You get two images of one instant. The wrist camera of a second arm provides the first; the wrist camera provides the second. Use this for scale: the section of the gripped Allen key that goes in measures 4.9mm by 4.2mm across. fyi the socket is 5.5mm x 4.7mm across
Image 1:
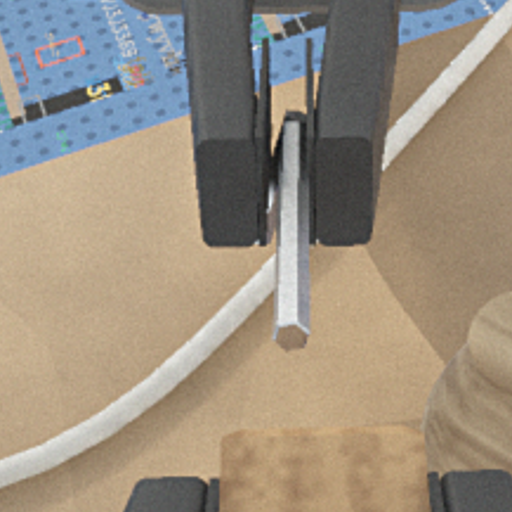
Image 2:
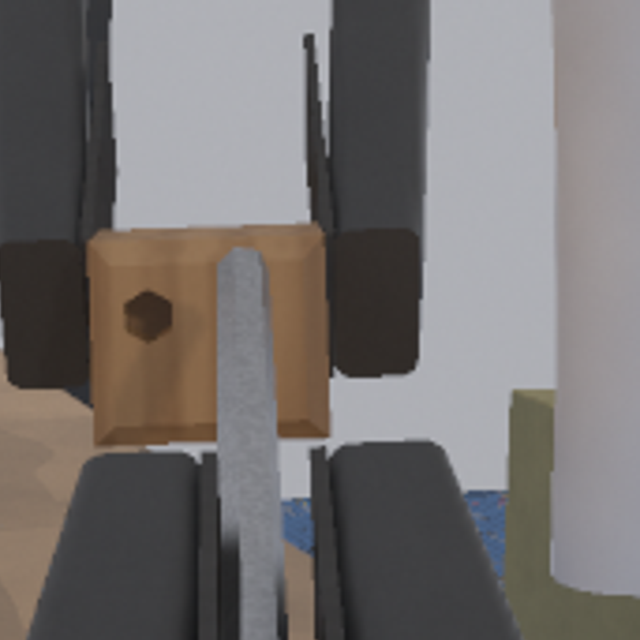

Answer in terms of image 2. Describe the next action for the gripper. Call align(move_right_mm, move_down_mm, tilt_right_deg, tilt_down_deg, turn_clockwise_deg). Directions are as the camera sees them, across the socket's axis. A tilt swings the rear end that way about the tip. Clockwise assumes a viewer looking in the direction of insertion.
align(-9.3, 5.8, -1, -23, 18)
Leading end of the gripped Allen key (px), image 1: (291, 337)
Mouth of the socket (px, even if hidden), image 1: (371, 446)
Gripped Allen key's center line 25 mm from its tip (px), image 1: (292, 238)
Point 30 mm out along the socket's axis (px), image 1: (361, 248)
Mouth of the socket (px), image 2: (148, 316)
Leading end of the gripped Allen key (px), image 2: (243, 267)
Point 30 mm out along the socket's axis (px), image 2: (132, 354)
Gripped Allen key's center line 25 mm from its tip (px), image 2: (247, 412)
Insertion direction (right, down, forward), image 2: [-0.01, 0.05, 1.00]
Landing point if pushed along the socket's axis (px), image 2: (243, 257)
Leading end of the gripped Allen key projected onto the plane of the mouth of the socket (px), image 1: (291, 426)
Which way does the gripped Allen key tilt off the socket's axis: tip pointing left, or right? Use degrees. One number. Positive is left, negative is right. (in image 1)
0
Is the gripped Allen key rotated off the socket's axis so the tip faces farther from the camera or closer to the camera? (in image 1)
Closer
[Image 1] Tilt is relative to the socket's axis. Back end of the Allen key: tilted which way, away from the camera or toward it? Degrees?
Away from the camera, 23°
